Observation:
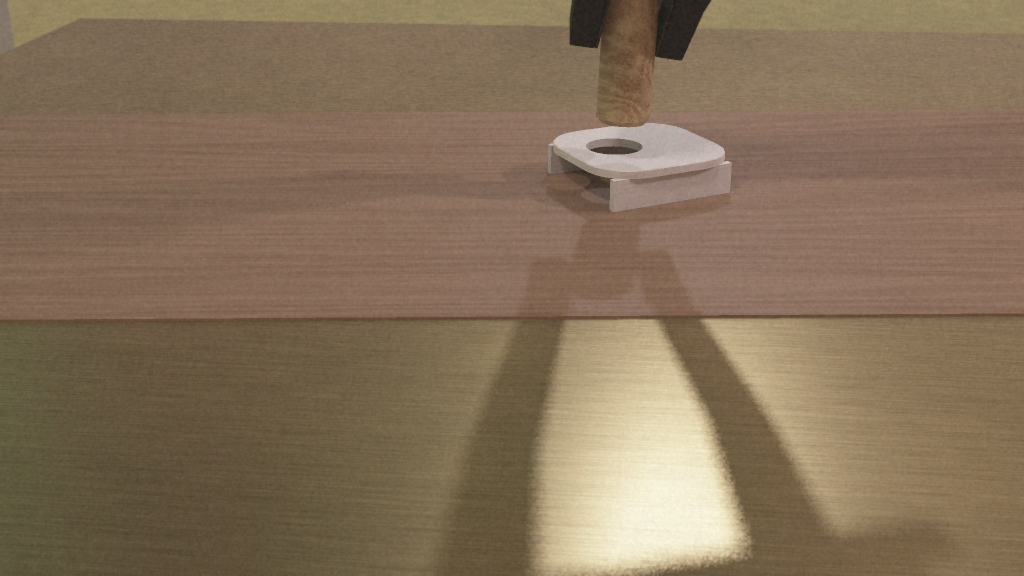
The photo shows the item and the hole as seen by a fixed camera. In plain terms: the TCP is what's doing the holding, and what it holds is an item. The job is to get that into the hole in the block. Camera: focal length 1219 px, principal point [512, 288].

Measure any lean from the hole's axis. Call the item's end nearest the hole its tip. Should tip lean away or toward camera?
away
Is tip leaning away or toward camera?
toward
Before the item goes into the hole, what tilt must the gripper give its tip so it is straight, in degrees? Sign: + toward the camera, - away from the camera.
-3.6°
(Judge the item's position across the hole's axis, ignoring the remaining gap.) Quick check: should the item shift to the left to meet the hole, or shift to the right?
It should shift to the left.
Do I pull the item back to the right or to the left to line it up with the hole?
left
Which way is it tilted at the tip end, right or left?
left
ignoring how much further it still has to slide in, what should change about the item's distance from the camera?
make it farther
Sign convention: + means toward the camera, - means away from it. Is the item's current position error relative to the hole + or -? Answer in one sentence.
The error is +.
